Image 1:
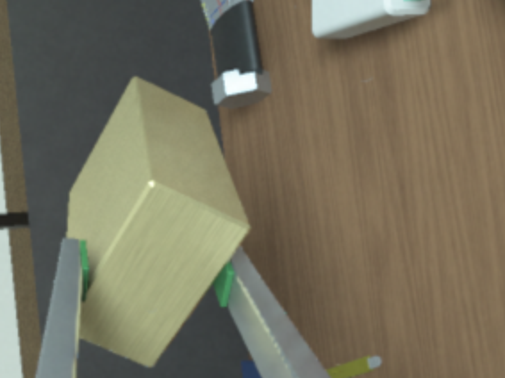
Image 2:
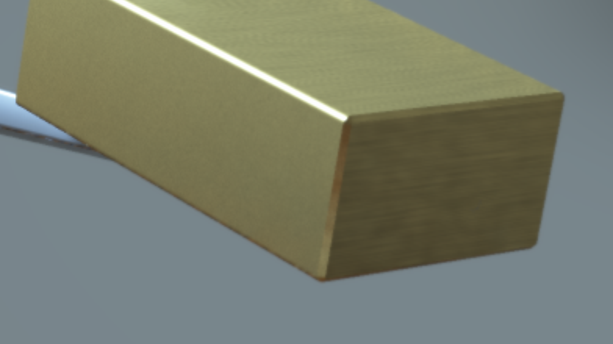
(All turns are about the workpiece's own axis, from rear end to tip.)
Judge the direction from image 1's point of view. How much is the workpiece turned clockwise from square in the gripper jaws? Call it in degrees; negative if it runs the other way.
23

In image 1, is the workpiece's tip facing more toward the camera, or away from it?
away

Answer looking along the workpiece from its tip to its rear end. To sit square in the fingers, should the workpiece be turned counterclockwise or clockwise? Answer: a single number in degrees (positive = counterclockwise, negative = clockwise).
-23
